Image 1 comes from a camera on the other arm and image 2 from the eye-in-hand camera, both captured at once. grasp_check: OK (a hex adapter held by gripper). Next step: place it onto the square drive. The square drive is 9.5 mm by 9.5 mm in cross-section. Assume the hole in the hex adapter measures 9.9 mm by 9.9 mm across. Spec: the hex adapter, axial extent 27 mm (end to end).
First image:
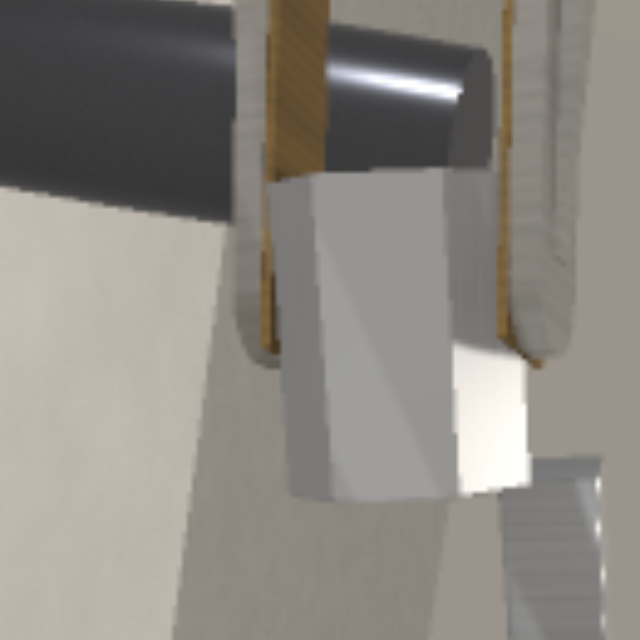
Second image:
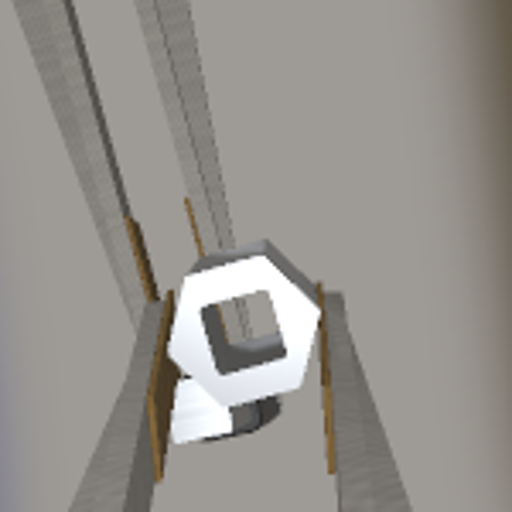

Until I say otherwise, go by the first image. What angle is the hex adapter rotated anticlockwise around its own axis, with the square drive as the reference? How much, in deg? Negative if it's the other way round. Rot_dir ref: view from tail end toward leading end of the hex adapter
+3
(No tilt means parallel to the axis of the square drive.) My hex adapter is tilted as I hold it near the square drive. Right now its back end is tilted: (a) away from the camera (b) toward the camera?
a
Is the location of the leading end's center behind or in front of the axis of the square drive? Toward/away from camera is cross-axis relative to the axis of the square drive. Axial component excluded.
In front
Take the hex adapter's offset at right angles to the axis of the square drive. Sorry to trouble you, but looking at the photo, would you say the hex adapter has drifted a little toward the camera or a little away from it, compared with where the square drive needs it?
toward
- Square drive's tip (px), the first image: x=551, y=469
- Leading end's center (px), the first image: x=409, y=492
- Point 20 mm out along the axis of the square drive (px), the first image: x=538, y=256
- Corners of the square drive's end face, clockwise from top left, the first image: x=507, y=458, x=603, y=455, x=597, y=480, x=496, y=483
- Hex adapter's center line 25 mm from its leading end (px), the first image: x=391, y=204
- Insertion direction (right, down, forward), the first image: [0.05, 0.92, 0.39]
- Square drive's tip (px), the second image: x=197, y=408
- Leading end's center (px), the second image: x=249, y=306
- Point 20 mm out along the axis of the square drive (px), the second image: x=181, y=411
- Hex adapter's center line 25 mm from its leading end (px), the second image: x=243, y=330
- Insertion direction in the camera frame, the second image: [0.06, 0.00, 1.00]
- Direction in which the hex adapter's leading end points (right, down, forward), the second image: [0.01, -0.17, 0.99]
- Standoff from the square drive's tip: 2 mm
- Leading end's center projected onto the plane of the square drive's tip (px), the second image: x=250, y=307
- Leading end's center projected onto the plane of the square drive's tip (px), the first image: x=411, y=511
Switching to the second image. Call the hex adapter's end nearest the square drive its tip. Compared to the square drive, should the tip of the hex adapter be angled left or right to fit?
Right.
